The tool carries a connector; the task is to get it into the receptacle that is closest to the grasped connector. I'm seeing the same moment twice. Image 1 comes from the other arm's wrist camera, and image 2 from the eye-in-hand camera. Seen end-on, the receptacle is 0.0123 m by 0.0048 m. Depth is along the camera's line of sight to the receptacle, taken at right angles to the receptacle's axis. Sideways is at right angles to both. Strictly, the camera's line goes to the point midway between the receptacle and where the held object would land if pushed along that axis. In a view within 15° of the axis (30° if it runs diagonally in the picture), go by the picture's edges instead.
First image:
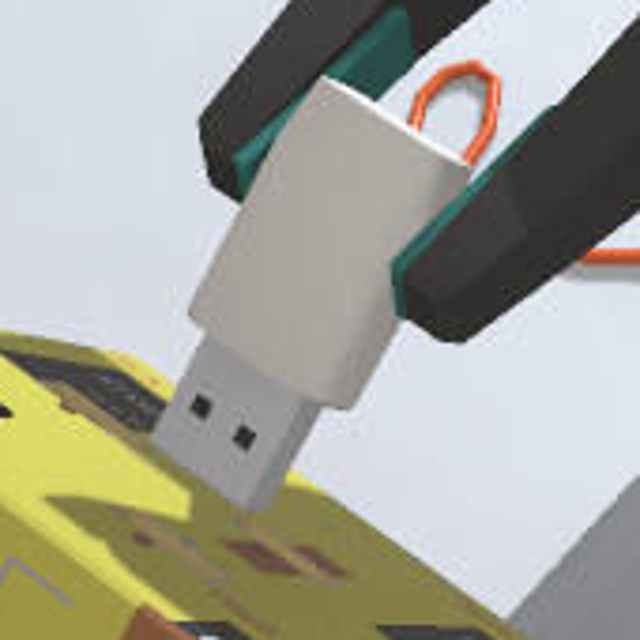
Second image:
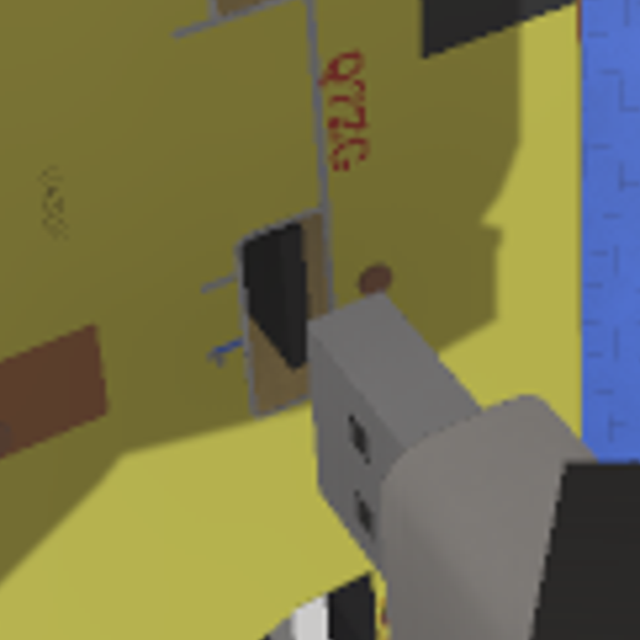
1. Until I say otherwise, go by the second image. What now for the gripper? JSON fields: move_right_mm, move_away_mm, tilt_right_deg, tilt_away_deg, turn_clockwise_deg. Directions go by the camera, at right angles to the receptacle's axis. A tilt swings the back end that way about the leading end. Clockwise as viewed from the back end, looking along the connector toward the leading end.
{"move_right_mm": 0.0, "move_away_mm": 0.0, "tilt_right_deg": 0, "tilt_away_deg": 0, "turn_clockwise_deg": 0}
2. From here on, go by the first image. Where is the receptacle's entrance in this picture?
x=170, y=543
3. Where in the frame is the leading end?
x=206, y=478
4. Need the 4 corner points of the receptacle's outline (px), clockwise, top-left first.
x=109, y=506, x=136, y=509, x=232, y=580, x=206, y=578
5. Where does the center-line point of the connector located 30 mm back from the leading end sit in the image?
x=364, y=185
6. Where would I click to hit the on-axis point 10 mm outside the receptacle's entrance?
x=221, y=450
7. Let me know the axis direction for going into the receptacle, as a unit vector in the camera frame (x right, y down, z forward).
[-0.50, 0.81, 0.31]
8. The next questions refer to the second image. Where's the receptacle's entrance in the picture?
x=288, y=314
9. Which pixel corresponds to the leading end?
x=349, y=391
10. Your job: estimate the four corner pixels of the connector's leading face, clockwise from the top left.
x=302, y=320, x=382, y=286, x=392, y=457, x=317, y=492
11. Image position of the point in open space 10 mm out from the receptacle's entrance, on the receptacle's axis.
x=376, y=425
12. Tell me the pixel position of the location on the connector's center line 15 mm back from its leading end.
x=497, y=579
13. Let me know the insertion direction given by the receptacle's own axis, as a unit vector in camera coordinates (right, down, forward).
[-0.58, -0.43, 0.69]
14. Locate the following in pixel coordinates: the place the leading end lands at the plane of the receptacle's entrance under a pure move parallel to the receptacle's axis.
x=288, y=314
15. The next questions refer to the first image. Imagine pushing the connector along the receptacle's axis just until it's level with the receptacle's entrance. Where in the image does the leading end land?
x=171, y=543
